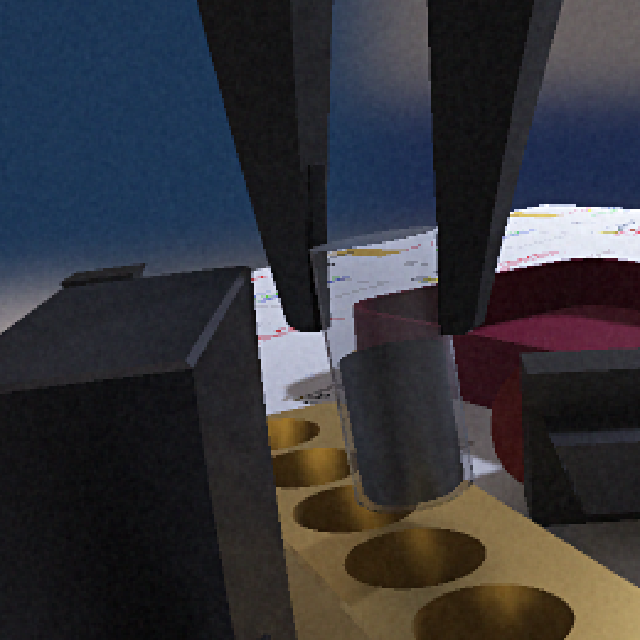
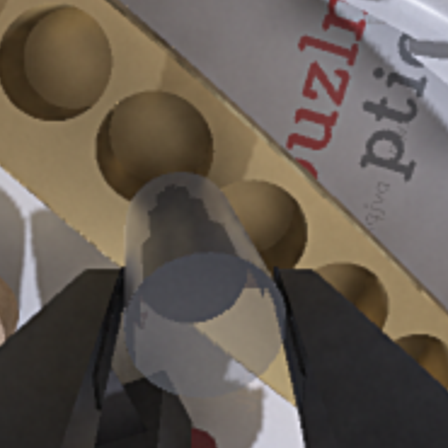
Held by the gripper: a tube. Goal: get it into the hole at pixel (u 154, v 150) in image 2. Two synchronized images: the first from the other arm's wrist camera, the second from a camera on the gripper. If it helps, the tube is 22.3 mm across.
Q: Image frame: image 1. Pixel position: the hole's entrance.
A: [415, 556]

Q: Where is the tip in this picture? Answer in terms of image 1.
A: [415, 492]

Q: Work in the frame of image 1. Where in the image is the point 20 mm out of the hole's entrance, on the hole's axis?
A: [406, 448]

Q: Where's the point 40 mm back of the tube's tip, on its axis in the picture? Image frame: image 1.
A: [379, 280]

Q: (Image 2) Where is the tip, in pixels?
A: [179, 223]

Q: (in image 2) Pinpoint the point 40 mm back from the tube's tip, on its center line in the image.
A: [200, 306]

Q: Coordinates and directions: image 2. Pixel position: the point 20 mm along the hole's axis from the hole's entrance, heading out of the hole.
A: [146, 171]

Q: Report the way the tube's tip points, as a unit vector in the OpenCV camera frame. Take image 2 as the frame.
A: [-0.11, -0.31, 0.94]

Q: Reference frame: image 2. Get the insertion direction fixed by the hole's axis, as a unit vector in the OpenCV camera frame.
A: [0.00, -0.32, 0.95]

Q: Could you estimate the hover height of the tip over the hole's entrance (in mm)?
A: 6 mm

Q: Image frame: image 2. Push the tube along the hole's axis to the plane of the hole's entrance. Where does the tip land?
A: [180, 215]

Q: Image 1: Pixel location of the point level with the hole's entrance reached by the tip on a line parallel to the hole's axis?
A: [418, 522]

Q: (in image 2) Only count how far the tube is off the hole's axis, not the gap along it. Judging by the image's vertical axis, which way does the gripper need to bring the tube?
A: Up

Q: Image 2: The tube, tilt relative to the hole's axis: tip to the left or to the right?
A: left
